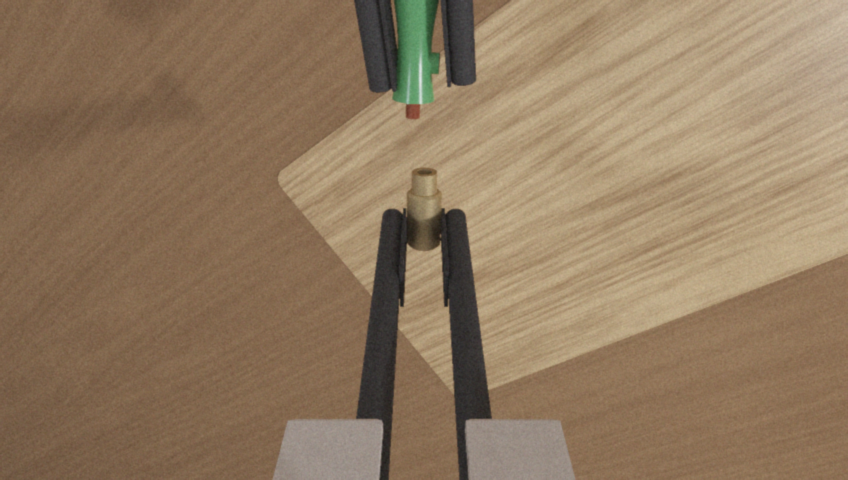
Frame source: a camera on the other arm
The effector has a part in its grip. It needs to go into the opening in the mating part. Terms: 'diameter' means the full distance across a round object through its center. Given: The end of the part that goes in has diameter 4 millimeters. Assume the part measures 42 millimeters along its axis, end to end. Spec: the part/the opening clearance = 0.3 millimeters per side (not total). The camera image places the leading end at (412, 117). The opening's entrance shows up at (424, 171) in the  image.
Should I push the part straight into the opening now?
No. Move the part 3 mm right. Then guide it straight in.

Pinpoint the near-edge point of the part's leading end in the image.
(412, 119)

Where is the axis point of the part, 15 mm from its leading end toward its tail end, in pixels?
(414, 60)

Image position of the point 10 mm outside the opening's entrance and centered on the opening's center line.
(424, 138)

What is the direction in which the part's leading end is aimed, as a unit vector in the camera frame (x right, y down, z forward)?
[-0.04, 0.88, 0.48]

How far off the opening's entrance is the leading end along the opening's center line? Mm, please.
16 mm

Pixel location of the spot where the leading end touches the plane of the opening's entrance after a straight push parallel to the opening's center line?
(412, 171)

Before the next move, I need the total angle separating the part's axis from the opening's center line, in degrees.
2
